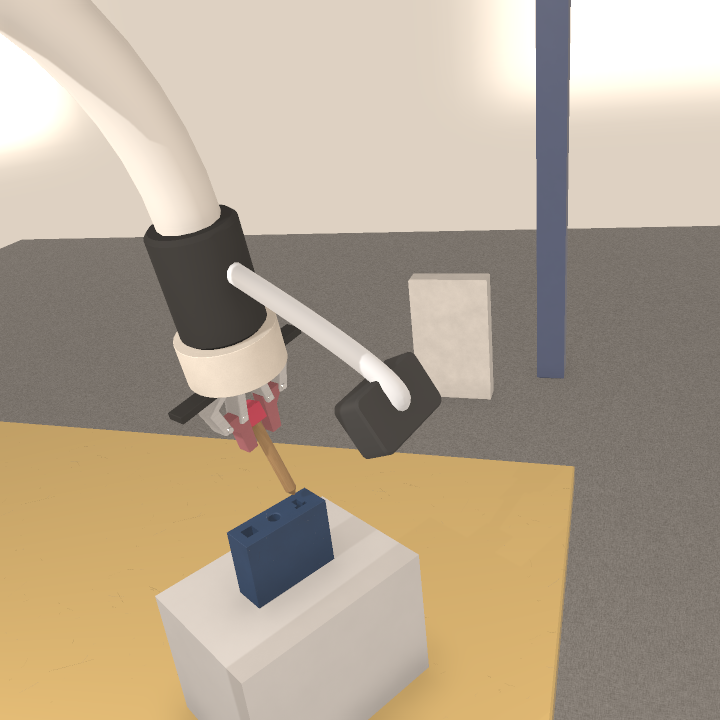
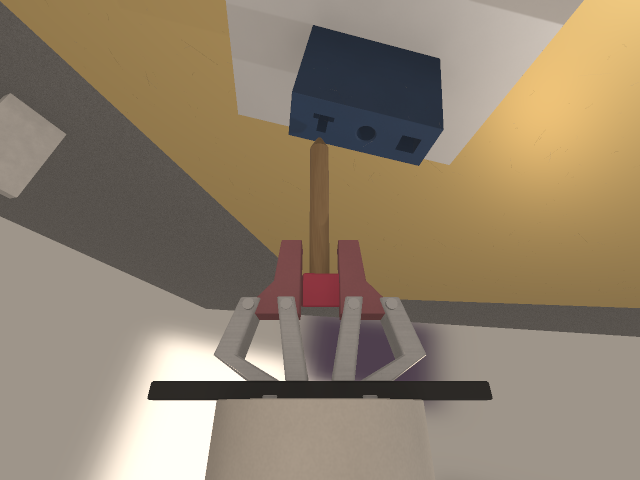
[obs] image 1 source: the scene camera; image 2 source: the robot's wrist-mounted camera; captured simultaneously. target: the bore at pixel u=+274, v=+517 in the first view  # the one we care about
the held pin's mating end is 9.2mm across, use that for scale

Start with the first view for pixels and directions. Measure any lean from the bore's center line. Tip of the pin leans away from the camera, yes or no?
No
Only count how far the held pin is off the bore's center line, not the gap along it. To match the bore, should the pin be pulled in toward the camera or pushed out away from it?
Pulled in
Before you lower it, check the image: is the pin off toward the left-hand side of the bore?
No
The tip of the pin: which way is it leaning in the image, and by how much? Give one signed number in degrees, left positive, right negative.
-16.7°
